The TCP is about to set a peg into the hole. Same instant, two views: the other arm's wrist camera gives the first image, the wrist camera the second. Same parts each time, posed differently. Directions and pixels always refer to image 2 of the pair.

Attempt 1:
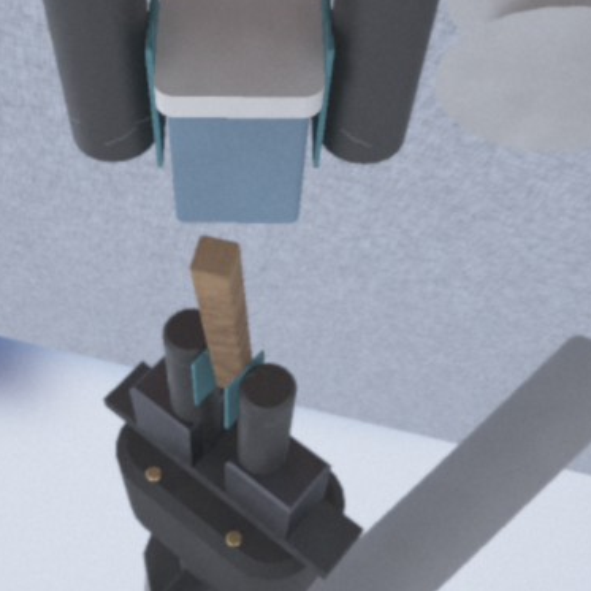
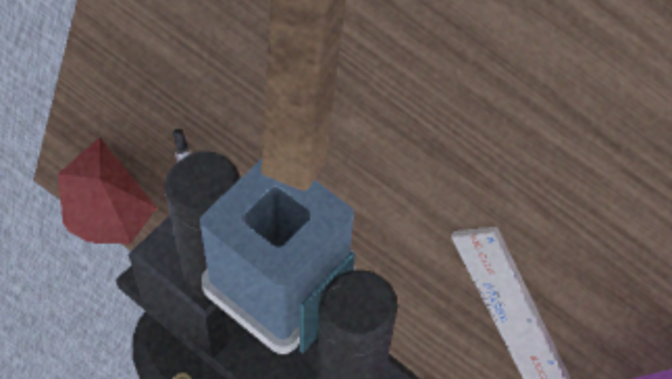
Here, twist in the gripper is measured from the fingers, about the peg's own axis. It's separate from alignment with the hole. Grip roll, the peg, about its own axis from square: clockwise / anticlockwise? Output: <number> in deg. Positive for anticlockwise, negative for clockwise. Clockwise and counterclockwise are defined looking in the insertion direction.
-23
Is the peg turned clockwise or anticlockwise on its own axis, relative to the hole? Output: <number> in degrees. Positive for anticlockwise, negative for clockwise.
+16
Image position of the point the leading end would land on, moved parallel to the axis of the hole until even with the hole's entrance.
[293, 231]
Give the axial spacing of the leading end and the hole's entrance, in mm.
21.9 mm

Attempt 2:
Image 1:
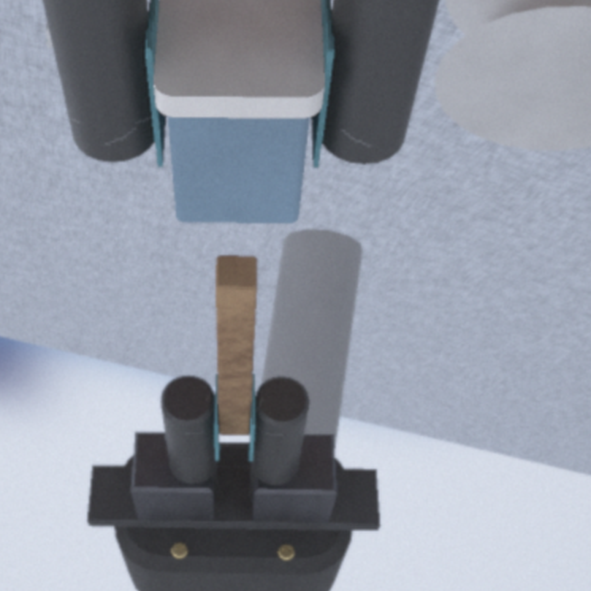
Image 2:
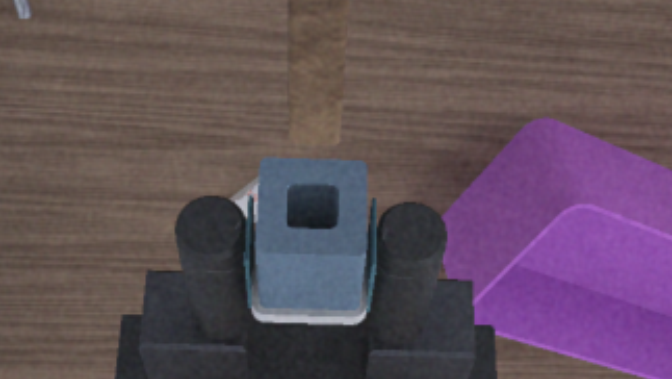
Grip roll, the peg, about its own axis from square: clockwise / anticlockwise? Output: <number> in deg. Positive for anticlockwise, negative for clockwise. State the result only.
0
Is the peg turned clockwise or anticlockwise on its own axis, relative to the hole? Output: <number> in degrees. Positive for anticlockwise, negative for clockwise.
0
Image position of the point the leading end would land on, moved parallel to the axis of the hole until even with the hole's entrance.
[312, 205]
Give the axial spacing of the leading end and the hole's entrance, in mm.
27.0 mm
